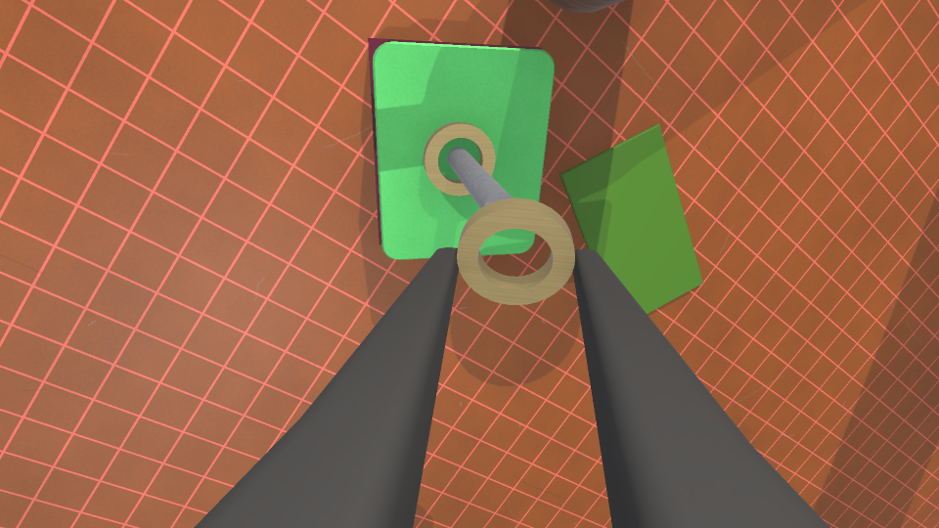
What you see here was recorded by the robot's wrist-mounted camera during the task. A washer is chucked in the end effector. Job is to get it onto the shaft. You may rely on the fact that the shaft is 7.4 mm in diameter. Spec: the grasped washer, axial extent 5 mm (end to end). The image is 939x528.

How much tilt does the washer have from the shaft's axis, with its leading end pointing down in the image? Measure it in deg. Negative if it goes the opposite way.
-9
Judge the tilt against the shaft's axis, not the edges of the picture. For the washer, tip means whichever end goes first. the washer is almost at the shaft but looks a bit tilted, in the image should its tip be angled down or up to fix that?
its tip should be angled down.
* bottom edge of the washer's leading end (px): (512, 291)
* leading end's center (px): (515, 248)
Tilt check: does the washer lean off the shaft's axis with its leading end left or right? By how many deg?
right, 17°
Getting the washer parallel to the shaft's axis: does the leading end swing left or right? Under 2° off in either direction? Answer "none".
left
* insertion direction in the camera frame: [-0.21, -0.43, 0.88]
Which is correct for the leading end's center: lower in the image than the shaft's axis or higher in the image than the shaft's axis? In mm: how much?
lower, 5.0 mm
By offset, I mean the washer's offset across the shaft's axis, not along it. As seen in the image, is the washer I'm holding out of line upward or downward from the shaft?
downward
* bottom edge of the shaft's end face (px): (499, 222)
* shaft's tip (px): (499, 207)
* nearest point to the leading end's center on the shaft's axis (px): (514, 226)
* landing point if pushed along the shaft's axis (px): (500, 228)
